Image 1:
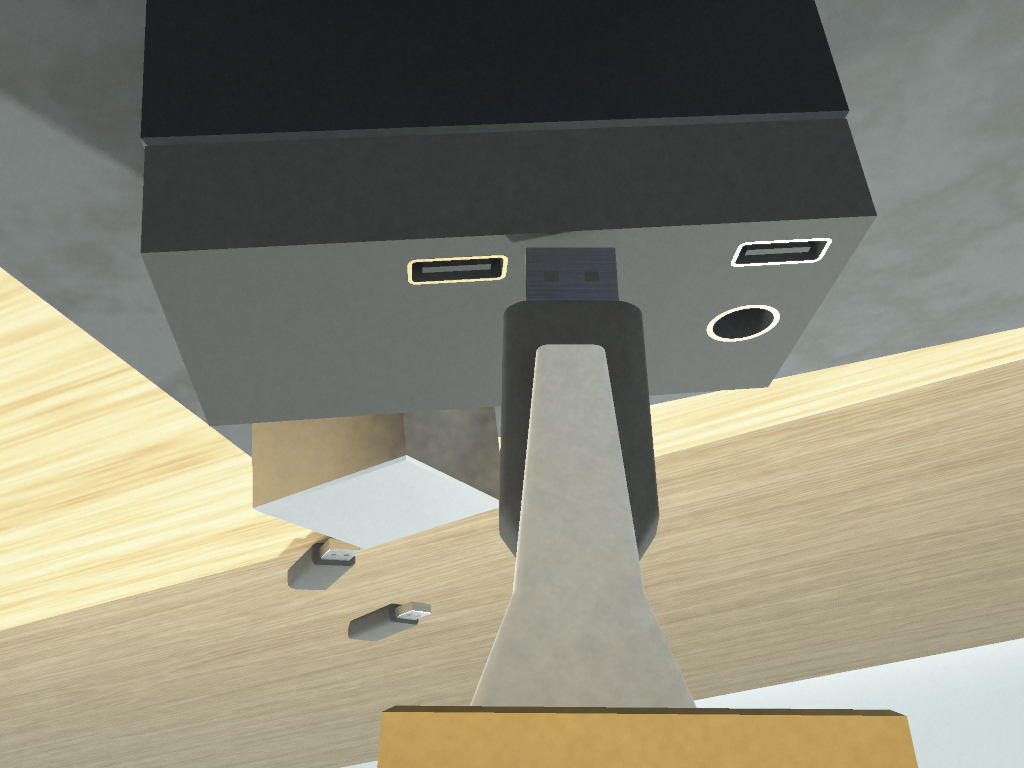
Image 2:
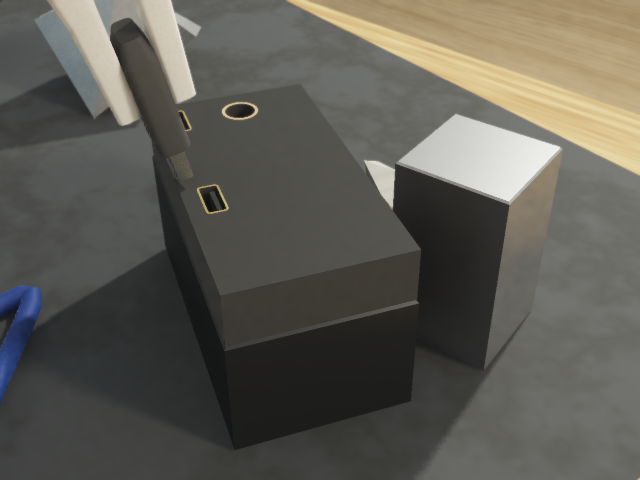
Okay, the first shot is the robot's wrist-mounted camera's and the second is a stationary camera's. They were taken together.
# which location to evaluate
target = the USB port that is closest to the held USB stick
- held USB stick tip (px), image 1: [570, 258]
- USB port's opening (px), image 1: [457, 269]
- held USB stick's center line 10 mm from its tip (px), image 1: [571, 312]
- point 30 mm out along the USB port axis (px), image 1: [479, 468]
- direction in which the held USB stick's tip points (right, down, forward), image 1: [0.01, -0.77, 0.63]
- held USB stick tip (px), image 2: [180, 167]
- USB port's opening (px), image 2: [212, 198]
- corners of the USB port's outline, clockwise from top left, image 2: [198, 188], [216, 185], [227, 209], [208, 212]
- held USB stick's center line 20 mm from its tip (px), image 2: [159, 115]
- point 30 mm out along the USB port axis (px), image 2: [202, 103]
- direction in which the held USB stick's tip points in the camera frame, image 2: [0.16, 0.65, 0.75]
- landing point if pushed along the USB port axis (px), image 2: [181, 175]
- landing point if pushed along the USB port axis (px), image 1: [567, 241]
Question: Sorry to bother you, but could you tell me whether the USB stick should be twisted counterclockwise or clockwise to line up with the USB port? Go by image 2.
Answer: Clockwise
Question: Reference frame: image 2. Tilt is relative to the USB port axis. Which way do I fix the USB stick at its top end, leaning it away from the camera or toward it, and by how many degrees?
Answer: Away from the camera, 10°
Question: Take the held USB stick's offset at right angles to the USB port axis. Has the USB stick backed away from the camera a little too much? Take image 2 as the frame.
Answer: Yes
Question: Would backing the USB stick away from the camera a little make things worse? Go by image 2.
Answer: Yes
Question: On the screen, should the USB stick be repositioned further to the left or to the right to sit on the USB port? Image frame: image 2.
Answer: It should be repositioned further to the right.
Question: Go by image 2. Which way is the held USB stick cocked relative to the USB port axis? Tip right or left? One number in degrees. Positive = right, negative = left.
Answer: 11
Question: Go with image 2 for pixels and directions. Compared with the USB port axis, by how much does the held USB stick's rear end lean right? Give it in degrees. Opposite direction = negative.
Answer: -11
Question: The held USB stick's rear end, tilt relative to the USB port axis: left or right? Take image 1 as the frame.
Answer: left
